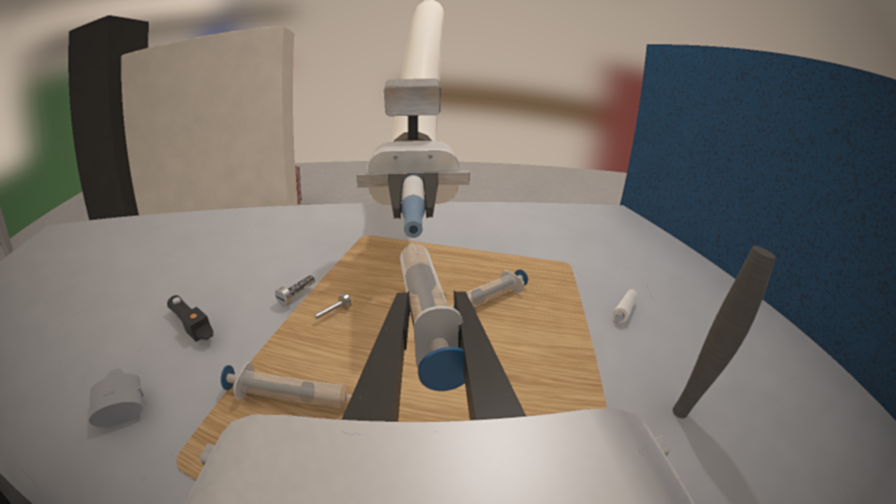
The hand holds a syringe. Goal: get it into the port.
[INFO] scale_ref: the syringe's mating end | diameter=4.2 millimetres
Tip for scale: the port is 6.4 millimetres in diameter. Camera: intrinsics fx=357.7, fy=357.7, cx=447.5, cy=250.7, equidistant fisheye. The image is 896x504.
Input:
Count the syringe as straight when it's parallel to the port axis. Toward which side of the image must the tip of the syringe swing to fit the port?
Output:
Right

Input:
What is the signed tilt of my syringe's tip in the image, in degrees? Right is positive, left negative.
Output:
-6.0°

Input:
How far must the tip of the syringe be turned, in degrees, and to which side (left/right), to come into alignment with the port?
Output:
6.0 degrees, right

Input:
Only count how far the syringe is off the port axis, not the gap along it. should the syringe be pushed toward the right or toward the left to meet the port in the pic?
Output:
toward the right

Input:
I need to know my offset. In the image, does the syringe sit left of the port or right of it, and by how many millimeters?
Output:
Left of it, 1.2 mm

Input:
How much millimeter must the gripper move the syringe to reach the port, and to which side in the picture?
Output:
1.2 mm to the right

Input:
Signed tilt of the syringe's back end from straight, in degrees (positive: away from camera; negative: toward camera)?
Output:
-3.0°

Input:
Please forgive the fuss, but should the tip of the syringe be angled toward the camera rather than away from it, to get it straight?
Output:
Yes

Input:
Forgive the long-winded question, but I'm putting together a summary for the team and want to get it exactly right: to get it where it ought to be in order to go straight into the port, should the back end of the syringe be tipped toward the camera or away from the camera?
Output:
Away
